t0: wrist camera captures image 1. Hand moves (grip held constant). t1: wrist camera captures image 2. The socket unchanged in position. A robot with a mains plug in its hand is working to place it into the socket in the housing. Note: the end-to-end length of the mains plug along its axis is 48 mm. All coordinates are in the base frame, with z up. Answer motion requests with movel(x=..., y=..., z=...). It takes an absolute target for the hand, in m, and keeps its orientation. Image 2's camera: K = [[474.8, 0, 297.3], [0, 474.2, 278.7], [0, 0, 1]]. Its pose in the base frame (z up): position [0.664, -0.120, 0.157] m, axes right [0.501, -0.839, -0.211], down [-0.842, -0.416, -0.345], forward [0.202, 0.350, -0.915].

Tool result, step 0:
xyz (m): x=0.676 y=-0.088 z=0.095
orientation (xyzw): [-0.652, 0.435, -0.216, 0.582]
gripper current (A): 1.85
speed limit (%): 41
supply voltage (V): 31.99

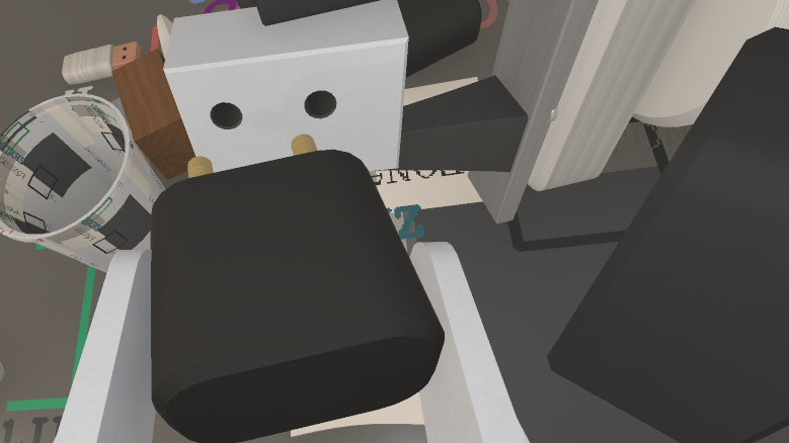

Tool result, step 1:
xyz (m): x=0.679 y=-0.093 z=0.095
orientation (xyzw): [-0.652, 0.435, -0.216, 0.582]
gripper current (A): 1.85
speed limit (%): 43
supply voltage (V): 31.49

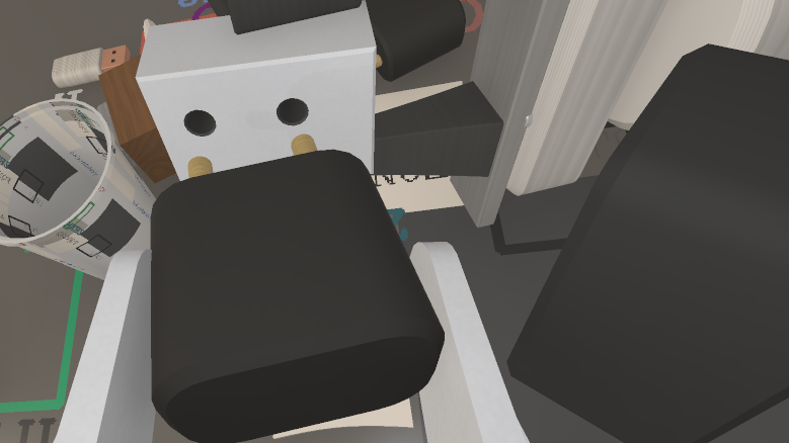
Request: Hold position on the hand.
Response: movel(x=0.679, y=-0.093, z=0.095)
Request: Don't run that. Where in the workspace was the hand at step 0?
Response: x=0.676 y=-0.088 z=0.095
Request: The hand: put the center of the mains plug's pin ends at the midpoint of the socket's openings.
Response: movel(x=0.688, y=-0.084, z=0.090)
